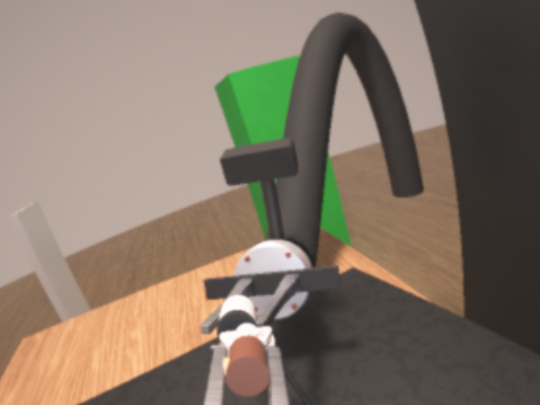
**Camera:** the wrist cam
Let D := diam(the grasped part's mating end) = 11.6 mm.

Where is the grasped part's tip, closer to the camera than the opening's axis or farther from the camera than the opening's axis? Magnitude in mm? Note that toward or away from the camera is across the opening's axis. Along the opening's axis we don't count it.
0.6 mm closer

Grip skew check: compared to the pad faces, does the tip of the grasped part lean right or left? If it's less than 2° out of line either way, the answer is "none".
none

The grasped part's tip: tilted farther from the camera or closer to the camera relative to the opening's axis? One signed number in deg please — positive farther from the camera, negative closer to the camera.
0

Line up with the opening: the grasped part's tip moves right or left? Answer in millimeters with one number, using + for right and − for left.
-5.4
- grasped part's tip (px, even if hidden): [247, 334]
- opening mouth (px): [236, 332]
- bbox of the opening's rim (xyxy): [224, 320, 249, 344]
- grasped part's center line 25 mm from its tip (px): [247, 352]
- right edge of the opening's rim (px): [249, 333]
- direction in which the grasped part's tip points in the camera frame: [0.02, -0.18, 0.98]
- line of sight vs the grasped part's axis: 18°
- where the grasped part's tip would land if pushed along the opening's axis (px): [247, 331]
